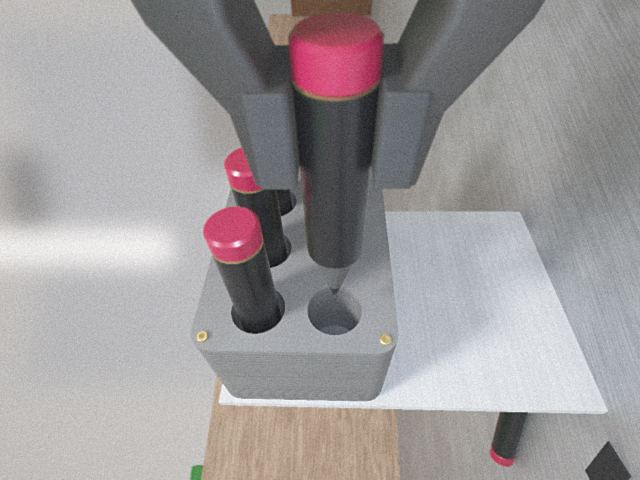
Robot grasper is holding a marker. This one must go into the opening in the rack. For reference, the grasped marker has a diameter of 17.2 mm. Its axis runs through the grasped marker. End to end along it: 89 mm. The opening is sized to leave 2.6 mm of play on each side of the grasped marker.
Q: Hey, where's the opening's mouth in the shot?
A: (334, 309)
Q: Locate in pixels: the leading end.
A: (334, 292)
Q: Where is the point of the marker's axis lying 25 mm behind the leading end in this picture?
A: (335, 250)
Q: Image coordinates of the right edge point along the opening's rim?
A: (361, 310)
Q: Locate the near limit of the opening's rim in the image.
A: (334, 335)
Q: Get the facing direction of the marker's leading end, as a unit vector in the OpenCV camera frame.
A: [0.03, 0.63, 0.78]
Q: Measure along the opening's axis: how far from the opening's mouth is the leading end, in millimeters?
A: 19 mm
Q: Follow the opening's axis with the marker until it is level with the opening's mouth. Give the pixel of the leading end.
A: (334, 316)
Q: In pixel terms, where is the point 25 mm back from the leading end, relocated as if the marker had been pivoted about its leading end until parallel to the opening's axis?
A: (335, 250)
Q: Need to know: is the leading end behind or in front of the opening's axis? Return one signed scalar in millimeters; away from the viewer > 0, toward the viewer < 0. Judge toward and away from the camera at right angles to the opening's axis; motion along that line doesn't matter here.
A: -3
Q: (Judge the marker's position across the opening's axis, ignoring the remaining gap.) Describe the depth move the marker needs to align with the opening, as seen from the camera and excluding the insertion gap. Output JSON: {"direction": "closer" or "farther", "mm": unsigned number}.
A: {"direction": "farther", "mm": 3}
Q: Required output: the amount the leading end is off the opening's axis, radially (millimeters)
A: 3
